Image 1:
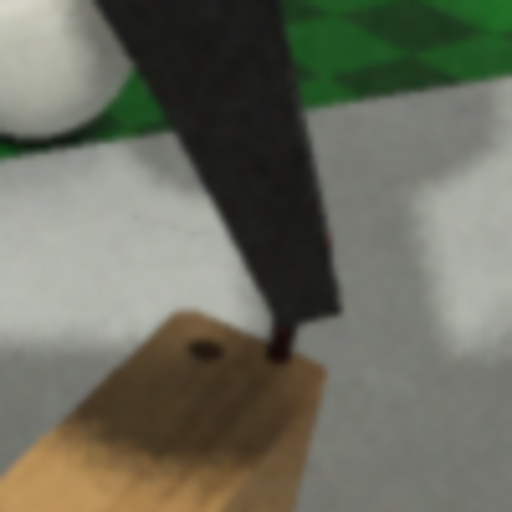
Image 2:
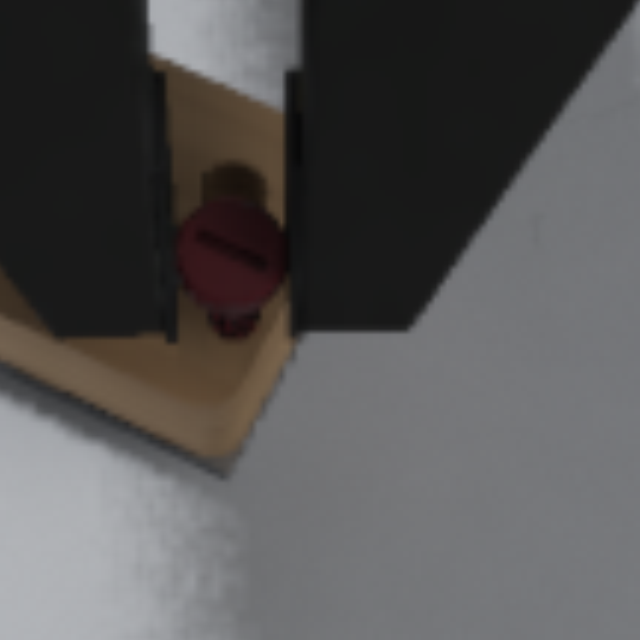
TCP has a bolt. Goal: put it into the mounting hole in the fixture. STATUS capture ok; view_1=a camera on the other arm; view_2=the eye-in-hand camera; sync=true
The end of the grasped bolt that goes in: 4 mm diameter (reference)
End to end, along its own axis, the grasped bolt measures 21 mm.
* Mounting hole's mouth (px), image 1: (205, 349)
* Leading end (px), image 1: (277, 357)
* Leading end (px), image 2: (233, 318)
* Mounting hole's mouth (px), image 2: (232, 192)
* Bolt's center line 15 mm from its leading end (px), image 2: (231, 272)
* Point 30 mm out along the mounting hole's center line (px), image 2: (227, 57)
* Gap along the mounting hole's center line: 0.2 mm
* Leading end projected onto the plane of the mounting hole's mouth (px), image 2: (233, 319)
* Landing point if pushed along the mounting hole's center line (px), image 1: (277, 358)

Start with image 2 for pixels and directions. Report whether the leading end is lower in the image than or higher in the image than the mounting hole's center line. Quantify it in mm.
10.5 mm lower

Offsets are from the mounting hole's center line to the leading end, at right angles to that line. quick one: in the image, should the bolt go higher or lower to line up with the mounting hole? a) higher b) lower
a
